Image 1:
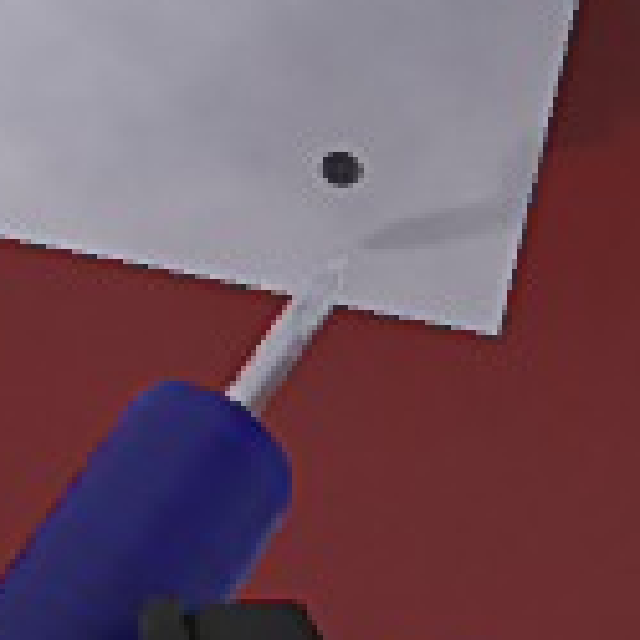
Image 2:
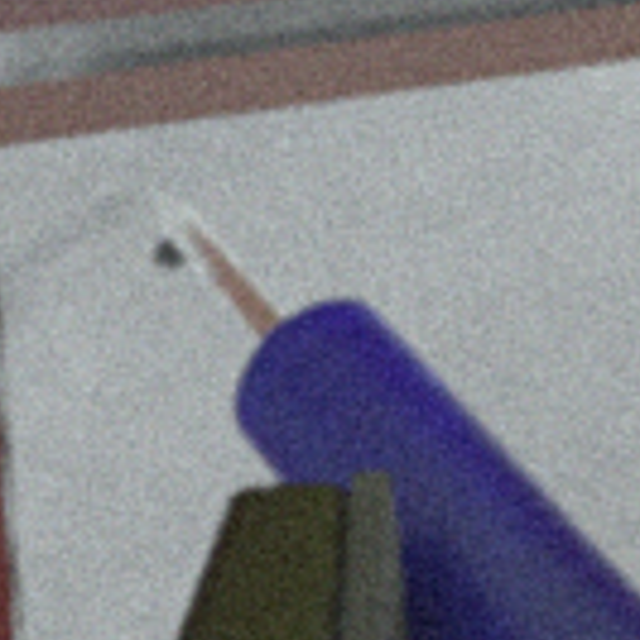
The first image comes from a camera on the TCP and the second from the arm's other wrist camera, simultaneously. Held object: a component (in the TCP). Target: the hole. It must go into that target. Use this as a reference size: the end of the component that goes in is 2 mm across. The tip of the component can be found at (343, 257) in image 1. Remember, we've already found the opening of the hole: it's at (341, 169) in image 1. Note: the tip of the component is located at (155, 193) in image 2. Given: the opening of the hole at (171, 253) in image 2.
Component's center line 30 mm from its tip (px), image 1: (103, 606)
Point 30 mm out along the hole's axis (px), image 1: (292, 555)
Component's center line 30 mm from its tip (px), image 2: (431, 512)
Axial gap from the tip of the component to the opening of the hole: 1 mm
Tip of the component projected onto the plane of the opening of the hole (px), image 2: (153, 183)
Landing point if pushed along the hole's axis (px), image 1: (344, 247)

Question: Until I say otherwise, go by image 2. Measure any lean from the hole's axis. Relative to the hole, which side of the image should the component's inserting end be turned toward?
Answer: Right

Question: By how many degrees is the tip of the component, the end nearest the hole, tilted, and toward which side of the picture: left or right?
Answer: 17° to the left

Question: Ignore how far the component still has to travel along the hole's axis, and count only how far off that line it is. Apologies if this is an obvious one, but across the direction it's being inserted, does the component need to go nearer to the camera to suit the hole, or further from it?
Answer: further

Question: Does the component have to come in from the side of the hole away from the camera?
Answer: No
